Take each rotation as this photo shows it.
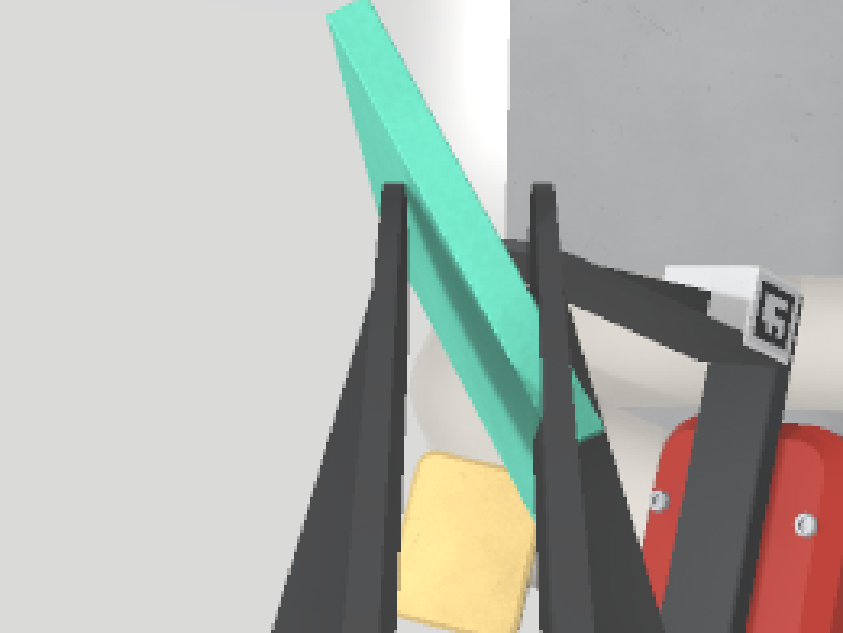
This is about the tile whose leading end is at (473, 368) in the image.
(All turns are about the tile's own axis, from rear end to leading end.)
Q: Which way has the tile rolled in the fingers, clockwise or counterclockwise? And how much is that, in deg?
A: 27° counterclockwise

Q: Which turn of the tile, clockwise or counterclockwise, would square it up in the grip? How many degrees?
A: 27° clockwise
